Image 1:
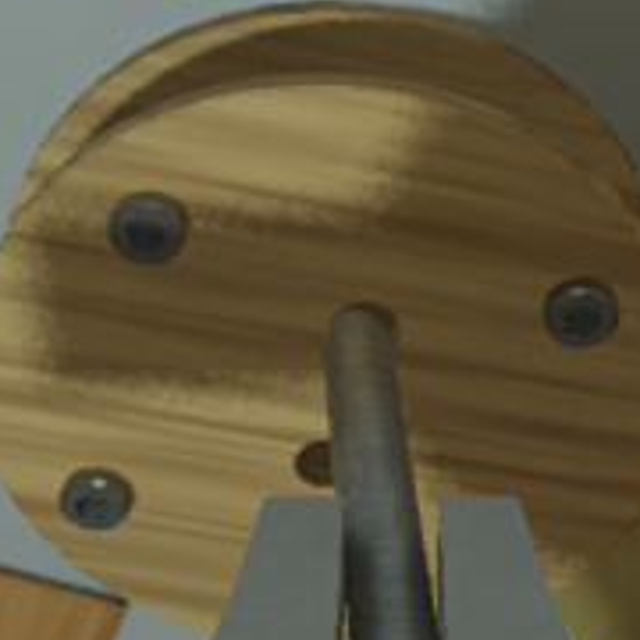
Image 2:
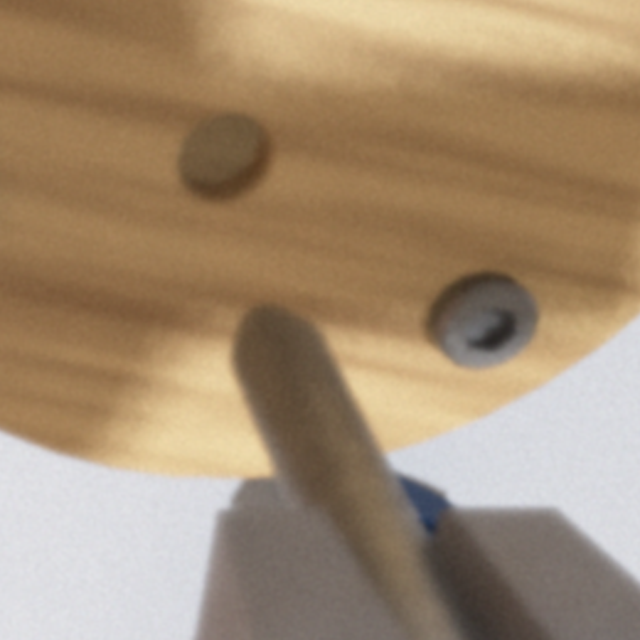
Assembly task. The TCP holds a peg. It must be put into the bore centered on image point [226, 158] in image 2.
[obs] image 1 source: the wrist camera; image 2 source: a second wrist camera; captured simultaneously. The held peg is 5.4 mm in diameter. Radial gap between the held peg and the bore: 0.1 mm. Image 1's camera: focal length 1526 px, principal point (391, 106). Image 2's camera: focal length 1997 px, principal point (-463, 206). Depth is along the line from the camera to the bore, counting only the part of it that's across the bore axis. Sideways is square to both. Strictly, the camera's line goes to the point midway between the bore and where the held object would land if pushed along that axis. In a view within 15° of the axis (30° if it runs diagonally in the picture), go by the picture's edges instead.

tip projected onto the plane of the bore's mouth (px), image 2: (220, 260)
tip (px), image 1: (354, 326)
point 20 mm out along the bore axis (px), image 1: (361, 500)
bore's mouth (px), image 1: (365, 331)
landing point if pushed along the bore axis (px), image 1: (356, 263)
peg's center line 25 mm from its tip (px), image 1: (385, 567)
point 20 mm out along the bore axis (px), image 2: (347, 321)
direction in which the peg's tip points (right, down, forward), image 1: [-0.10, -0.49, 0.87]
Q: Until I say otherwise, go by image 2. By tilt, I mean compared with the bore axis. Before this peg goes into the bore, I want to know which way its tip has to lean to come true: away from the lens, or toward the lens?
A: Toward the lens
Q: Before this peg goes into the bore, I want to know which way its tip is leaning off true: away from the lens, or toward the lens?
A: Away from the lens
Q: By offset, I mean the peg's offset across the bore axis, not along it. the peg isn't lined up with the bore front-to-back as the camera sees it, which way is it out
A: back, away from the camera
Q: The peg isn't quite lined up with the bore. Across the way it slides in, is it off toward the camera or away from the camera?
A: away
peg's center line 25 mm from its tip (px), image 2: (386, 590)
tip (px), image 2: (265, 328)
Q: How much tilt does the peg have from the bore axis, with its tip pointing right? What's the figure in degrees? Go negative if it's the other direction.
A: +4.5
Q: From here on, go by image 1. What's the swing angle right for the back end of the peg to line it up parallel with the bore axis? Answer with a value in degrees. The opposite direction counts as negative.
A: -5.7
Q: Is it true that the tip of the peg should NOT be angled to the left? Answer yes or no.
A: yes
